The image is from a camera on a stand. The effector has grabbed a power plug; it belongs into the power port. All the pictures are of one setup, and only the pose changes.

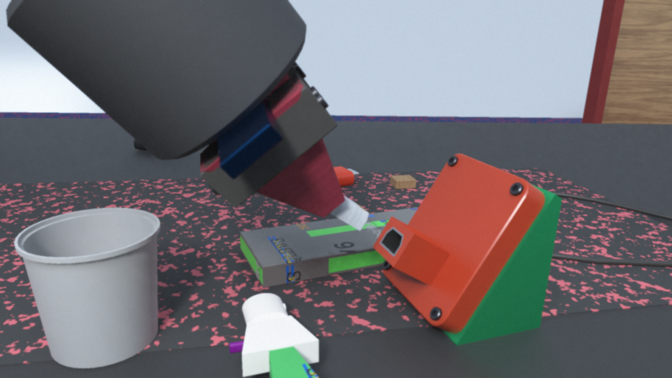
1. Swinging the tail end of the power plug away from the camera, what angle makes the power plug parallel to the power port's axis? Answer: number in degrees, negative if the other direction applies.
0.3
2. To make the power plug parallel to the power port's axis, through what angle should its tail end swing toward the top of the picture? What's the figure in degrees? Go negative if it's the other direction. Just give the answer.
-2.2
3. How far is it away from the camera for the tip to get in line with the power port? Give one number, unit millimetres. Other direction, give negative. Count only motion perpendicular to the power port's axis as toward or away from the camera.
7.7
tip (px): (359, 217)
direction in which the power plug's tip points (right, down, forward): [0.76, 0.47, 0.44]

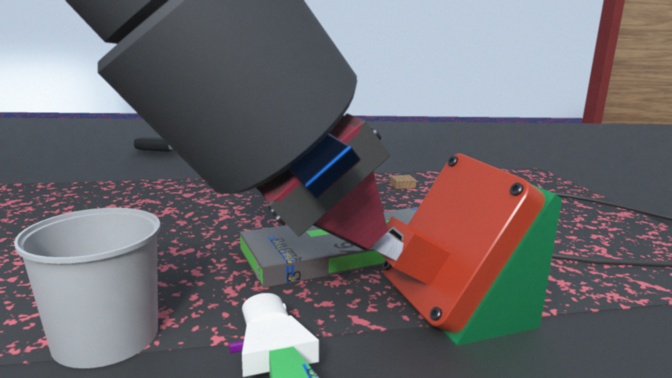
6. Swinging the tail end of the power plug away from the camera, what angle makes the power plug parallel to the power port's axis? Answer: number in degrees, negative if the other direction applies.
4.1
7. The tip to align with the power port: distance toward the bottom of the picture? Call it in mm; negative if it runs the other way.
-2.2
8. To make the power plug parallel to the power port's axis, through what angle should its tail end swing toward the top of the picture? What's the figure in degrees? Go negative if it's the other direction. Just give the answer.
0.4
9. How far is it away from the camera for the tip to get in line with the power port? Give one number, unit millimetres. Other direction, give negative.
4.2
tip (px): (394, 246)
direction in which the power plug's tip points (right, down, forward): [0.76, 0.42, 0.50]

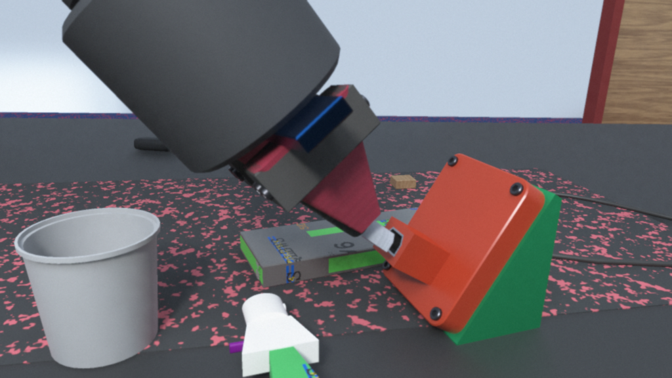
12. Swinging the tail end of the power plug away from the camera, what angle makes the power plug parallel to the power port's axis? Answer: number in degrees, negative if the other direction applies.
4.9
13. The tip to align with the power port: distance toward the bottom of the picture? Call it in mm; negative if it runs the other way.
-1.4
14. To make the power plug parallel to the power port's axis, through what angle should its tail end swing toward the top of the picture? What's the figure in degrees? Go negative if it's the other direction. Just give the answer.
-5.3
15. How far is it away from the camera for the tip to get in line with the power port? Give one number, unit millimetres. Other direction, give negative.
12.0
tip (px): (383, 239)
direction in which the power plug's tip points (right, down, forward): [0.70, 0.50, 0.51]

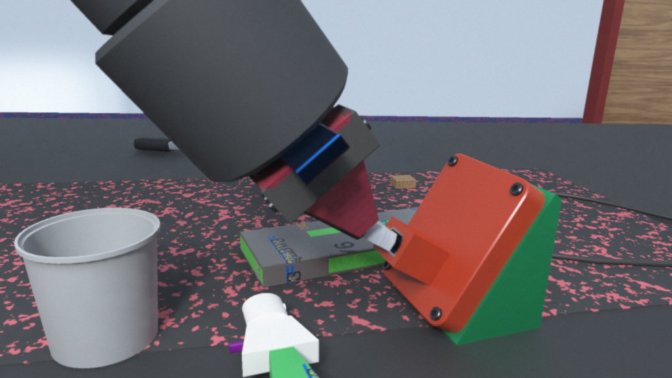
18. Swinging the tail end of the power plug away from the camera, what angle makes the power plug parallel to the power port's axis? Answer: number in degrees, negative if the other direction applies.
0.0
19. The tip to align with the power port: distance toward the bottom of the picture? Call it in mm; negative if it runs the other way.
0.0
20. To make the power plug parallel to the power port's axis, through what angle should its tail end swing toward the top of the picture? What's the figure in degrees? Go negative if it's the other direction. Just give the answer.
0.0
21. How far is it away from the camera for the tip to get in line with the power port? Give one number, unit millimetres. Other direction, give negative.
0.0
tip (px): (388, 238)
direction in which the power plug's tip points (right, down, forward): [0.79, 0.44, 0.44]

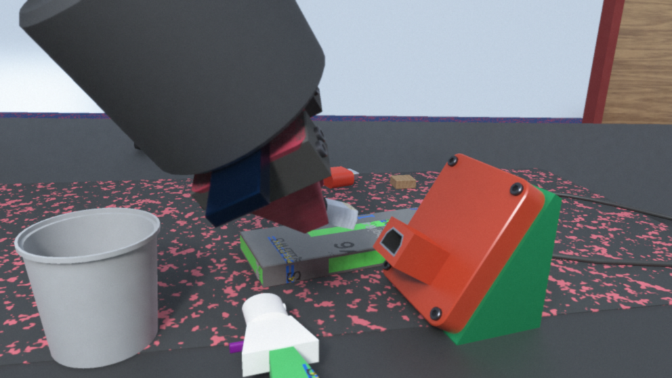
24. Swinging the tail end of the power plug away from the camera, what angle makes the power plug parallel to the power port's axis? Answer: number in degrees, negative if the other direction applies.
3.6
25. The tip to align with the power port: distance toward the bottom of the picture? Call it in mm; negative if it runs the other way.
1.0
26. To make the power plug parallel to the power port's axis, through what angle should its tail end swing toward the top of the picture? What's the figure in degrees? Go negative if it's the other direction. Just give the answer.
13.2
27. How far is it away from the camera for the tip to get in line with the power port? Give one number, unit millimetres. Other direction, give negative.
-1.4
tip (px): (350, 215)
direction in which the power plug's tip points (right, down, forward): [0.85, 0.21, 0.49]

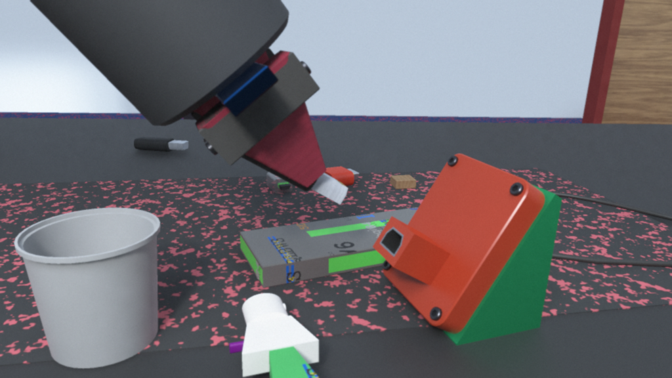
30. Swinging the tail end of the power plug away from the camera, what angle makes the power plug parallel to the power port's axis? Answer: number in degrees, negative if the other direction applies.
0.0
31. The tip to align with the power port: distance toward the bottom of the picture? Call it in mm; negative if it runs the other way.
7.9
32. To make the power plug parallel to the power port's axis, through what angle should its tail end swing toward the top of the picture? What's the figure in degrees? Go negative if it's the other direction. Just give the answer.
0.0
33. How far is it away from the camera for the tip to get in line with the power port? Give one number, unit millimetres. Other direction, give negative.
-13.8
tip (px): (340, 192)
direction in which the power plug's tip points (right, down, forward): [0.79, 0.44, 0.44]

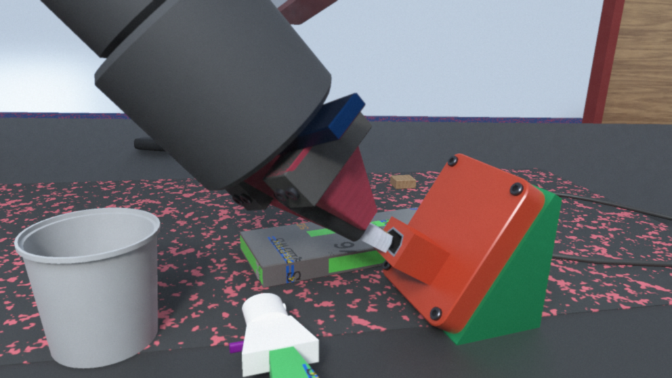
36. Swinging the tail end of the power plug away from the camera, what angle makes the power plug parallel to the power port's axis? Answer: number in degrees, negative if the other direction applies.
0.0
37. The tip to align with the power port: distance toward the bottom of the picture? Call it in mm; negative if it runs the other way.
-1.8
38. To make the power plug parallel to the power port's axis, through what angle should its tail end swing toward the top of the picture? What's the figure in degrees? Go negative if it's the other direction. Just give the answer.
0.0
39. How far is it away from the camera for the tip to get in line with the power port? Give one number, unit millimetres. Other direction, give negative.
-5.8
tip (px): (384, 240)
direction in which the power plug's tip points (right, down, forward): [0.79, 0.44, 0.44]

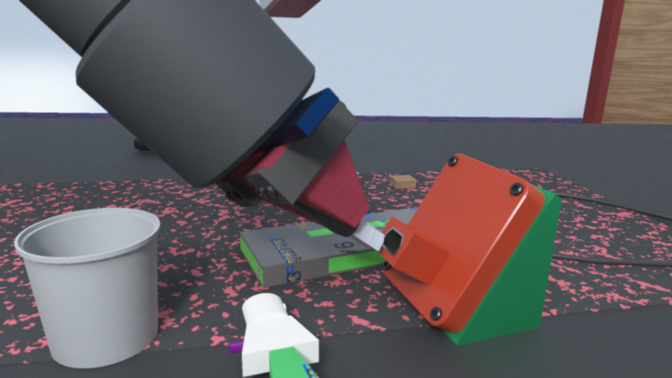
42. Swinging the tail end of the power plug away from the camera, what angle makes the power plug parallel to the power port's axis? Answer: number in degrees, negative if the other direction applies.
0.3
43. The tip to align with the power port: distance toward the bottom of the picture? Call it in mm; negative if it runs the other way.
-4.0
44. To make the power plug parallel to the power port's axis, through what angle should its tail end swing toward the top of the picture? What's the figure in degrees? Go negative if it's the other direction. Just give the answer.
-5.0
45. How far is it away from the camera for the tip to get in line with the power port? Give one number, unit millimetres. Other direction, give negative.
-3.8
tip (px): (375, 241)
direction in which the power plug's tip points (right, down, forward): [0.74, 0.51, 0.44]
